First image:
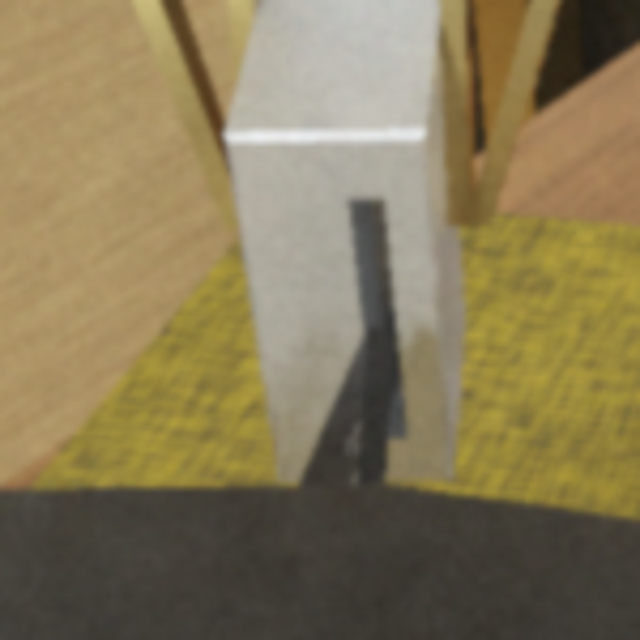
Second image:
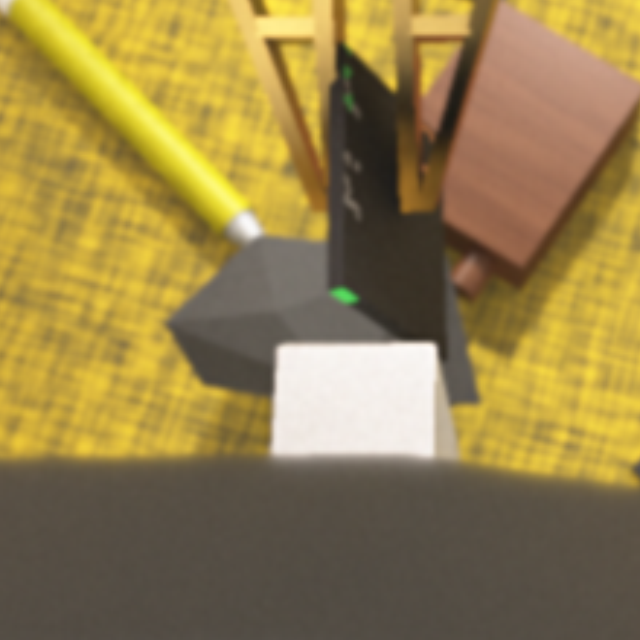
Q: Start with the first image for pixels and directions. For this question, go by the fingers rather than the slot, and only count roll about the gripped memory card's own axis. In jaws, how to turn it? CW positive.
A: -23.6°
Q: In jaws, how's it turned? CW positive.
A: +23.6°
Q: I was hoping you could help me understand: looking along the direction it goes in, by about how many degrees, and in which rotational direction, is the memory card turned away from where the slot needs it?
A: 23.6° clockwise
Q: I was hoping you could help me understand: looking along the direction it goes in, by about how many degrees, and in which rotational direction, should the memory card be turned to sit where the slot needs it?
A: 23.6° counterclockwise
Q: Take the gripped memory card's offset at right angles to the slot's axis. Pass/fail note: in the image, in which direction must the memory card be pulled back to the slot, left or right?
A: Right
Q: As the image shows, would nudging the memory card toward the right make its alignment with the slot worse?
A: No
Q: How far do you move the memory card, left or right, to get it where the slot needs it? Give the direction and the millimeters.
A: 2.6 mm right
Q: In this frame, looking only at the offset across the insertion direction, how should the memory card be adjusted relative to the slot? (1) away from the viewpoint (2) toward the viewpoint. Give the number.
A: 2
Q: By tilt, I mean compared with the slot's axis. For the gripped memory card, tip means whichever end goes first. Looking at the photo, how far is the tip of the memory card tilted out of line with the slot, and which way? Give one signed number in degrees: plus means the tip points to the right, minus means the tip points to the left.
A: -2.7°
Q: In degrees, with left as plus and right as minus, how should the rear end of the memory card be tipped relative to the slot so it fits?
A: +2.7°
